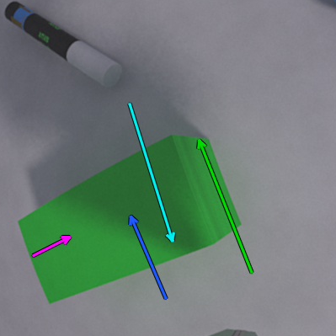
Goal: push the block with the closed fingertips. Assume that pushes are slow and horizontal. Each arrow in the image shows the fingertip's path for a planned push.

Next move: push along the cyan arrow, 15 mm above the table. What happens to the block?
It slides, and turns clockwise by about 45° (seen from above).

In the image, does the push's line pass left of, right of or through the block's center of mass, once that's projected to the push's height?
Right of it

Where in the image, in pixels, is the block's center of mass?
(120, 224)

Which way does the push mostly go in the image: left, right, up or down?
down
